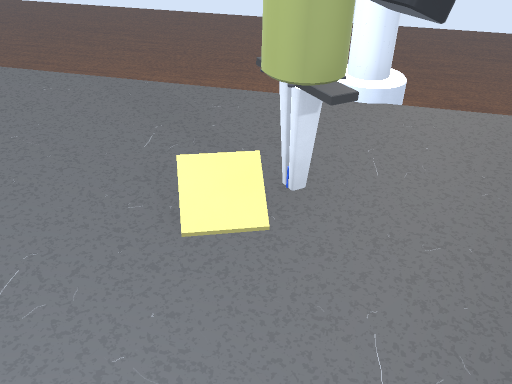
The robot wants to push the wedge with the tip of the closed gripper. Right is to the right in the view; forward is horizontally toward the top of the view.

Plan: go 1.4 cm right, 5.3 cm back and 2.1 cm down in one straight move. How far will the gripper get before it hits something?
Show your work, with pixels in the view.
Path of the gripper's tip: [293, 185] to [317, 251]
Height above the table: 0.4 cm to -1.6 cm
After 1.2 cm, a finger hits the table at [305, 196].
Answer: About 1.2 cm
